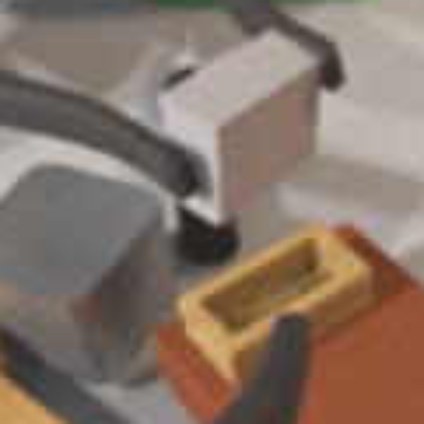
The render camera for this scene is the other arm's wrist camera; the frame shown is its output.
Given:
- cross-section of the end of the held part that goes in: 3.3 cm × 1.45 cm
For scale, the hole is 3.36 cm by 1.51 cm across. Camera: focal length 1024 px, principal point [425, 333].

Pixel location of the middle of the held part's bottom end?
[245, 175]
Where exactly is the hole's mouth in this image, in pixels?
[275, 284]
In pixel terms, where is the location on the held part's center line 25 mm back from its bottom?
[245, 82]
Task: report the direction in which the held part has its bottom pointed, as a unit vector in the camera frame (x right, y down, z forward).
[-0.13, 0.67, 0.73]
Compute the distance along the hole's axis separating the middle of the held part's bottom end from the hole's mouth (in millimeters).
24.0 mm
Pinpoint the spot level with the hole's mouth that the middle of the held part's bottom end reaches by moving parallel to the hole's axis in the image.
[260, 250]
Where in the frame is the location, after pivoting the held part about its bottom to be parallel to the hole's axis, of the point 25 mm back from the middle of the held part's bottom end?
[226, 84]
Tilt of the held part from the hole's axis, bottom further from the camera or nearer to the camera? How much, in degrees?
nearer, 0.1 deg
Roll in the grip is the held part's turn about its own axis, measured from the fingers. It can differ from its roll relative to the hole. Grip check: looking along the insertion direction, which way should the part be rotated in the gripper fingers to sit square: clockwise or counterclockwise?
Clockwise
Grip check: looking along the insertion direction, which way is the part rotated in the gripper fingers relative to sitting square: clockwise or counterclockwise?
Counterclockwise
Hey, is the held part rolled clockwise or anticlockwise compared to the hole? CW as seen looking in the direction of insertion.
anticlockwise
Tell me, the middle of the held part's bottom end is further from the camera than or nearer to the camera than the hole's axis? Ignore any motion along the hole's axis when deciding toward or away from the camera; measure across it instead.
further
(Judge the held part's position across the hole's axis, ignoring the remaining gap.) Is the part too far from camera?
Yes
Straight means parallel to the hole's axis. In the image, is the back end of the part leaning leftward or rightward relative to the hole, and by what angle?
Rightward, 8.6°
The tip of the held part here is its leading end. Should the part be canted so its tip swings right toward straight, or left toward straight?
Right
